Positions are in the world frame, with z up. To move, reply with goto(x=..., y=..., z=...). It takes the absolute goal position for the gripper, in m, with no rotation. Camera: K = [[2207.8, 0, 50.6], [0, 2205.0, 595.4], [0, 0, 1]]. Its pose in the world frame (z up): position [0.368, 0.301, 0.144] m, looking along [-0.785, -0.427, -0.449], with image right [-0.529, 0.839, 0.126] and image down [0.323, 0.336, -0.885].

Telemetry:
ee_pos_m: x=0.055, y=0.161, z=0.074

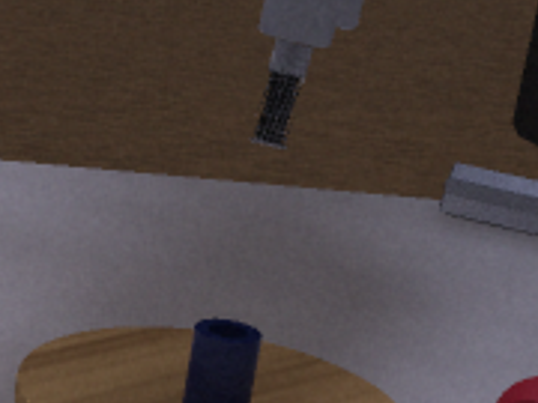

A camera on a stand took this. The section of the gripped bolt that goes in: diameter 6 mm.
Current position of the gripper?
x=0.055, y=0.161, z=0.074
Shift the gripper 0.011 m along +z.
goto(x=0.055, y=0.161, z=0.085)
